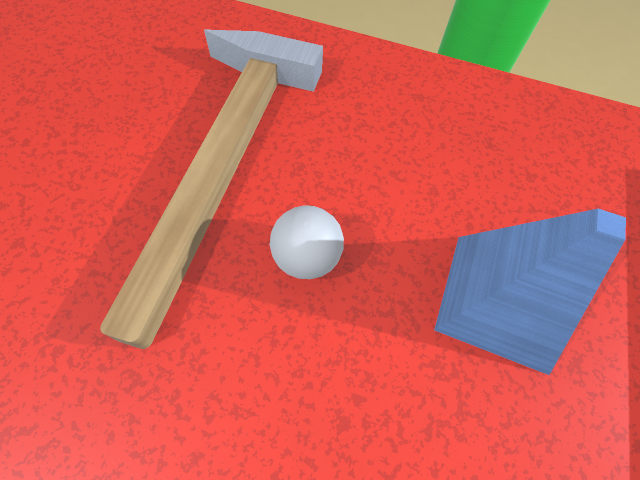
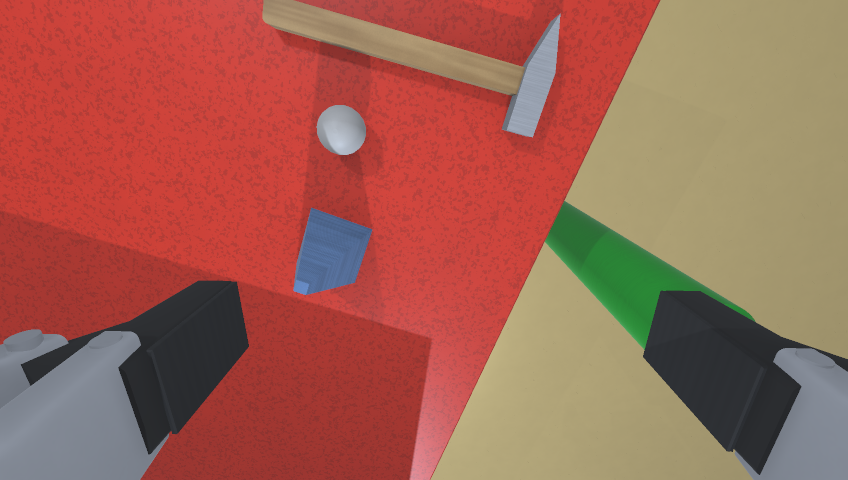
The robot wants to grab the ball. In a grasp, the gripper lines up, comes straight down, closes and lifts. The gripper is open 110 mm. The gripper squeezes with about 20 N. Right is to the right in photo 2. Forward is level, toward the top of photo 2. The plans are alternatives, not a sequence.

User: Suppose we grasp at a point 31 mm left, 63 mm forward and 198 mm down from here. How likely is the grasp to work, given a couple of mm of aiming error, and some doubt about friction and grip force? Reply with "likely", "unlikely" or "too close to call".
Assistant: unlikely

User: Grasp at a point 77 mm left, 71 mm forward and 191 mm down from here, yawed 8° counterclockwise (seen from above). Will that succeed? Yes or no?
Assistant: No

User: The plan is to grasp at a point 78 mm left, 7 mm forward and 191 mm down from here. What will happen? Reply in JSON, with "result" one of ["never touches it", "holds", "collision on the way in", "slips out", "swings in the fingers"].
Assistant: {"result": "never touches it"}

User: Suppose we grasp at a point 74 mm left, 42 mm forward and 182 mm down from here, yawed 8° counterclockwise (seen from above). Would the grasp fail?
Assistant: Yes.

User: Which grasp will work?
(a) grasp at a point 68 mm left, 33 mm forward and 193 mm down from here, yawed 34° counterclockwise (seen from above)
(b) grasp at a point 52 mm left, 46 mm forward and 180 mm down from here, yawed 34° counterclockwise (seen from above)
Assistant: (a)

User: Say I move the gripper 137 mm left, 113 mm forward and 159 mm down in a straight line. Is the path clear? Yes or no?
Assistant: Yes
